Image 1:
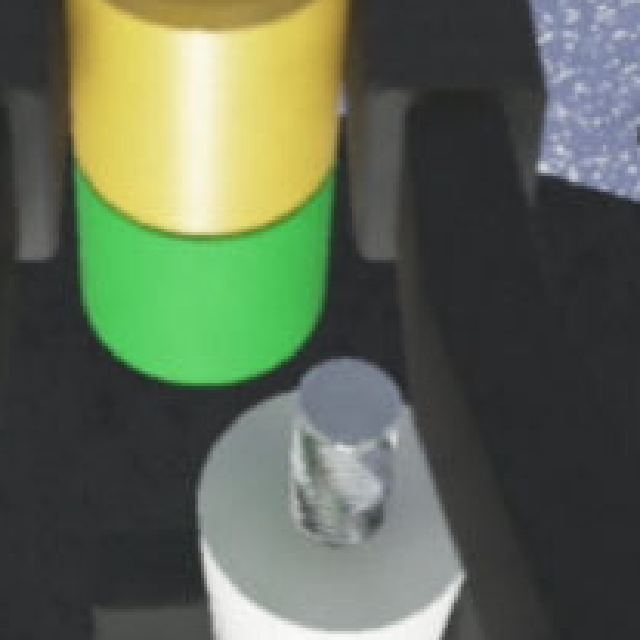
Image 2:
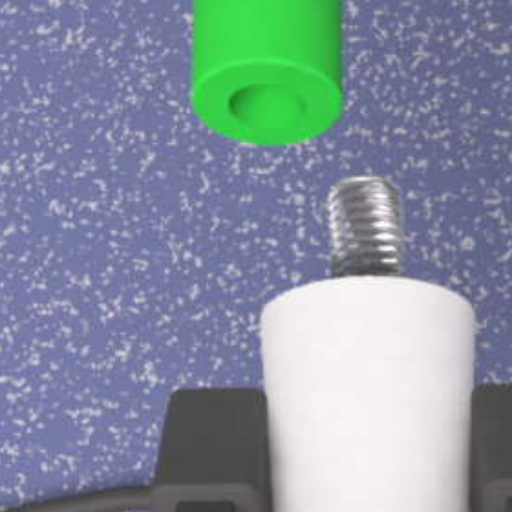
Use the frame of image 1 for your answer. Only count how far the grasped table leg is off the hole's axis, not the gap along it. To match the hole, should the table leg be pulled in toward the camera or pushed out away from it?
Pushed out
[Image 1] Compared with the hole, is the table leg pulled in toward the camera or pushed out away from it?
Pulled in
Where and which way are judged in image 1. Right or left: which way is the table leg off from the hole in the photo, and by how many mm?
Right, 10.9 mm
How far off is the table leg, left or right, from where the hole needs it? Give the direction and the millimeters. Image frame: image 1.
10.9 mm right
